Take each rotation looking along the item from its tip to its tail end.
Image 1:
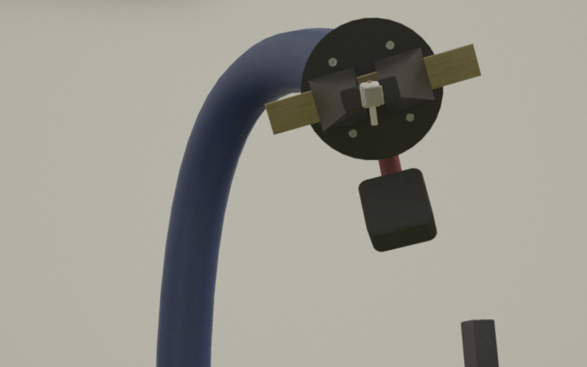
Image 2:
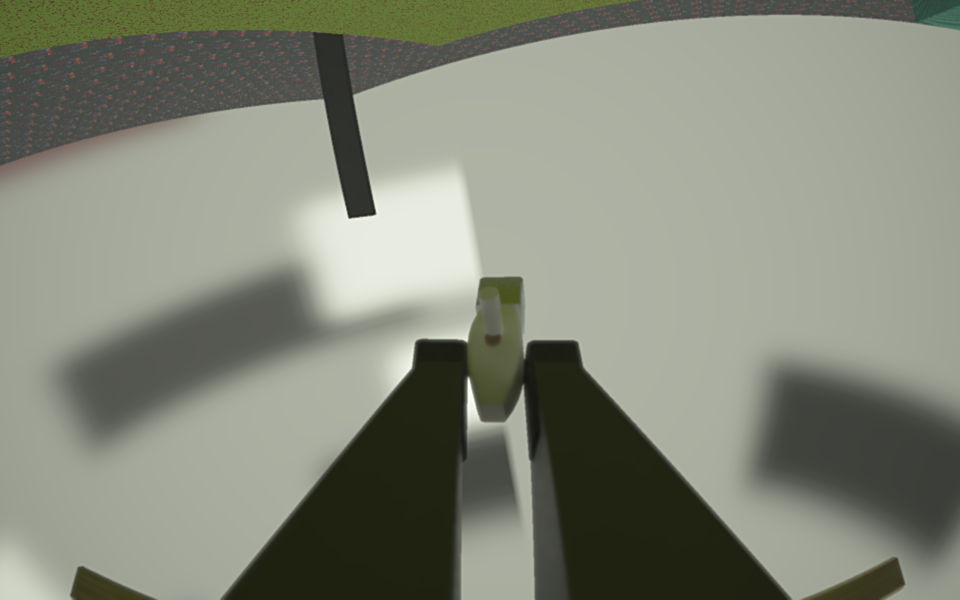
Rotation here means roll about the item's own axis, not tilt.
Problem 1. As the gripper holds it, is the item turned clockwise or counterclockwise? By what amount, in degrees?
Clockwise, 8°
